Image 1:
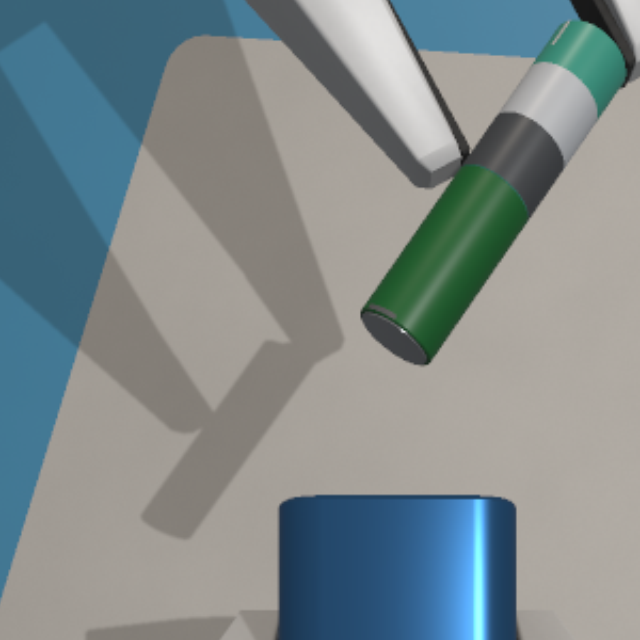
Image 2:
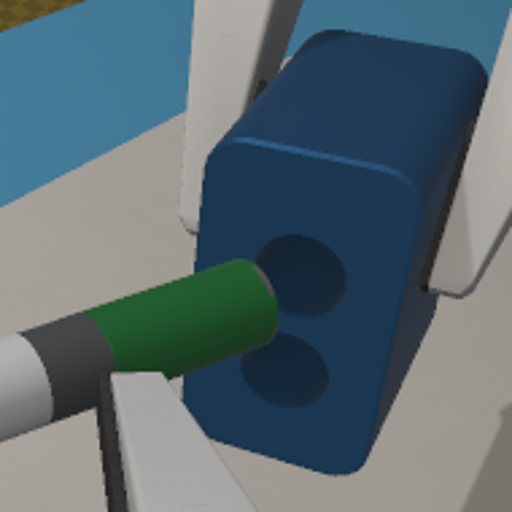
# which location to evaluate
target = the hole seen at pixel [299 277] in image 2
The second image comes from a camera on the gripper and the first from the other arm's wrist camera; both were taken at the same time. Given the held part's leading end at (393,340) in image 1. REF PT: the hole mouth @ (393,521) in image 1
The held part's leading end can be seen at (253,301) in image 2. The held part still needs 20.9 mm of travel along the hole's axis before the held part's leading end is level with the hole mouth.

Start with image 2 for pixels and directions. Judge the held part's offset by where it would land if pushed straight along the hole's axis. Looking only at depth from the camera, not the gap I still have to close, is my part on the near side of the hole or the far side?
It's on the near side.
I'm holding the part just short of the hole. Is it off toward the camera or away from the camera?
It's off toward the camera.
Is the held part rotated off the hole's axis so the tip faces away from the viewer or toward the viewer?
Toward
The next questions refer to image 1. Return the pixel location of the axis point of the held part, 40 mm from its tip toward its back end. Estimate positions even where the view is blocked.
(573,80)
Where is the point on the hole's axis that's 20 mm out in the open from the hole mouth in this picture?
(393,369)
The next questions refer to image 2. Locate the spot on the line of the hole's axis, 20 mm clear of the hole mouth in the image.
(248,356)
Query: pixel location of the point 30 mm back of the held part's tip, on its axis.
(26,381)
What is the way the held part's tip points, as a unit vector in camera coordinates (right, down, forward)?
[0.88, -0.32, 0.34]
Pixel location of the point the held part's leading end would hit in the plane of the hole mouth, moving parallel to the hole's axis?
(307,221)
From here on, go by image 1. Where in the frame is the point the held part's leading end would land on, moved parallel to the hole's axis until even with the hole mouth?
(393,509)
